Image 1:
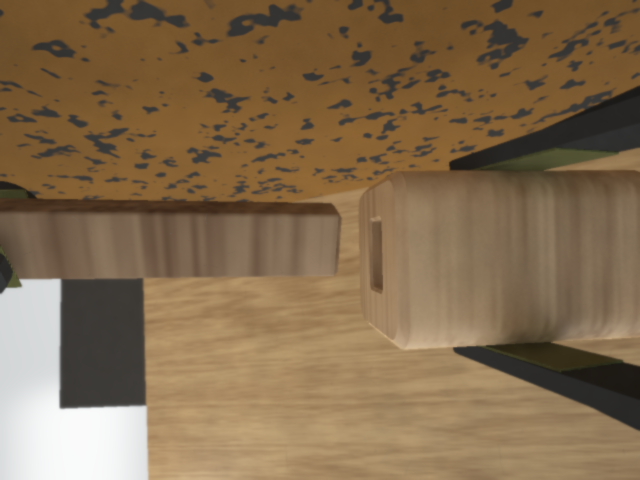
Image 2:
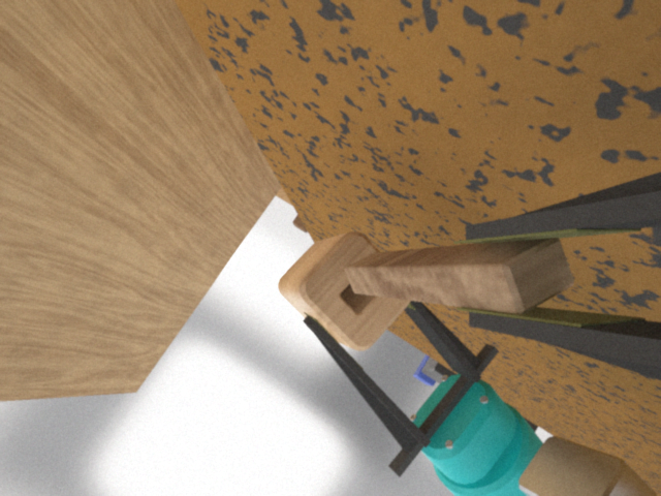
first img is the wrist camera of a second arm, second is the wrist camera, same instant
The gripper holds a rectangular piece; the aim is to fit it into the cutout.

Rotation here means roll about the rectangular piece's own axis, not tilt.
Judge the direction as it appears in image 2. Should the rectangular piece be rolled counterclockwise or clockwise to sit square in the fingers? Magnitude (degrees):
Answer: Clockwise, 22°
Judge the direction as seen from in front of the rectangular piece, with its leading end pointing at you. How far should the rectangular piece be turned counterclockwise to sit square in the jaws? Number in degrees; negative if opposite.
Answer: 22
